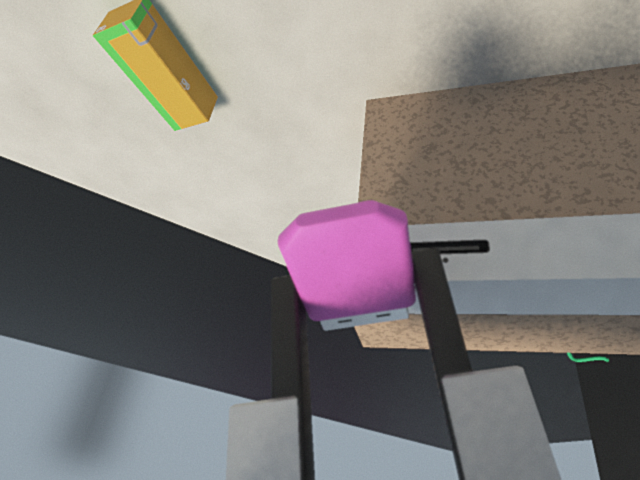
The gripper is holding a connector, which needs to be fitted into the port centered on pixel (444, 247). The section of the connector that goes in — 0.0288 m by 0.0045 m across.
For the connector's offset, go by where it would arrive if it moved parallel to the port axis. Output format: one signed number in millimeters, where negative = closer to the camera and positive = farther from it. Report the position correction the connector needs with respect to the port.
25.1
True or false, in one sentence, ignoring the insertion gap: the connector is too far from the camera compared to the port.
False, it is not too far from the camera.
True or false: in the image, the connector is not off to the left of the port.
False
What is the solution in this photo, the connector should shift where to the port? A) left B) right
B
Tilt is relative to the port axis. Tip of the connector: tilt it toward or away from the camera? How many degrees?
Away, 7°
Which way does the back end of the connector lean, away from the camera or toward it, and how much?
Away from the camera, 7 degrees.
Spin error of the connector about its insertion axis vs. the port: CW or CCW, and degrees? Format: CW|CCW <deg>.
CCW 11
